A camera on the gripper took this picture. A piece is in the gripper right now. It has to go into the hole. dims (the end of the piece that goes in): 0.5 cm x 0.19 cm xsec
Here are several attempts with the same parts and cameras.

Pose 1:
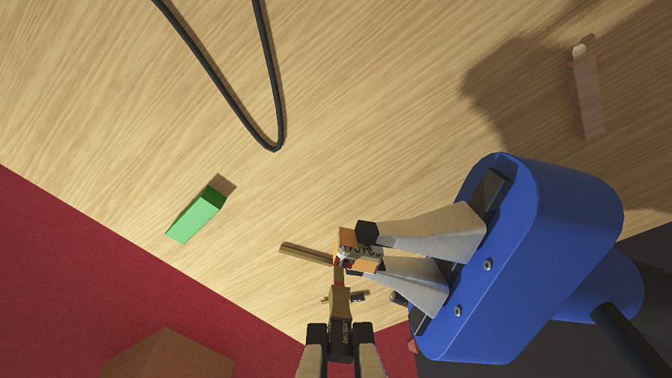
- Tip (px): (338, 267)

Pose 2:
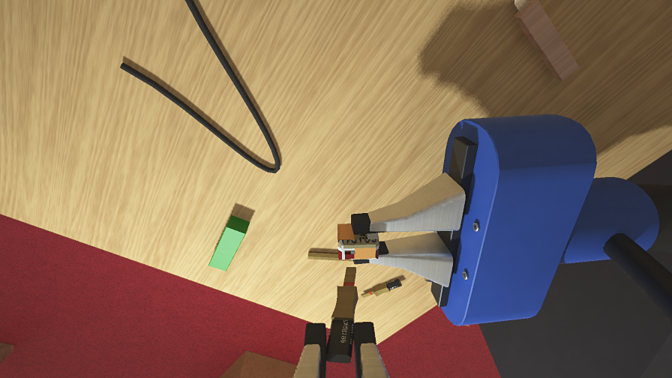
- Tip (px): (351, 268)

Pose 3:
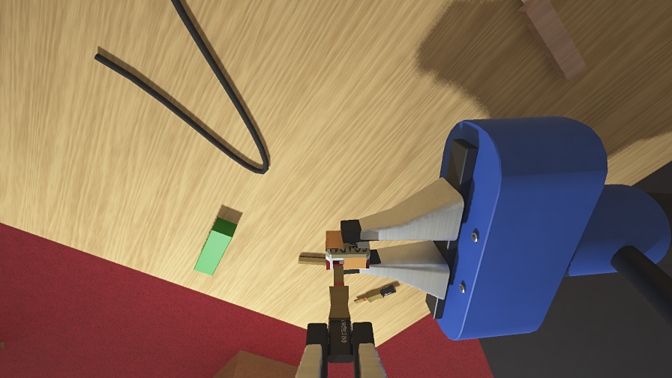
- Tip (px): (338, 267)

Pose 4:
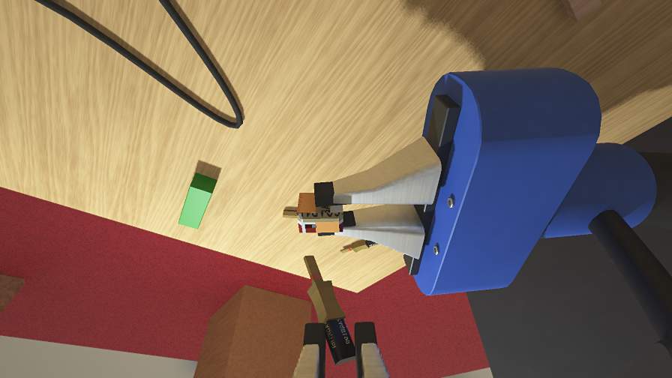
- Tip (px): (308, 256)

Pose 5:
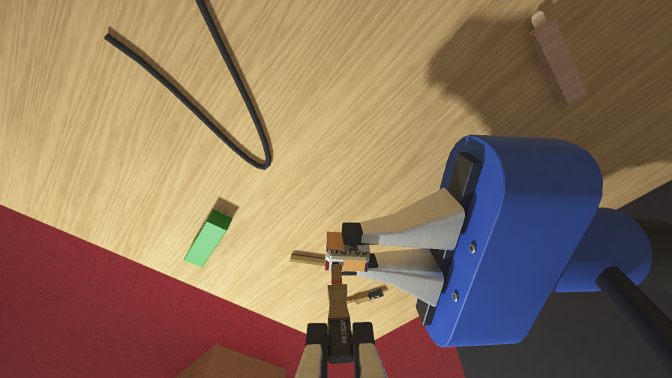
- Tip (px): (335, 265)

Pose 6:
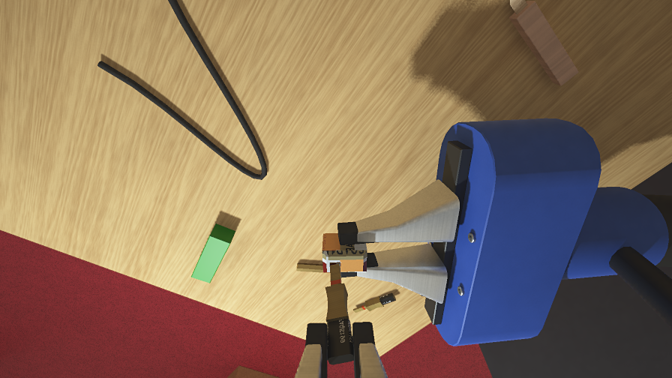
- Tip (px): (335, 265)
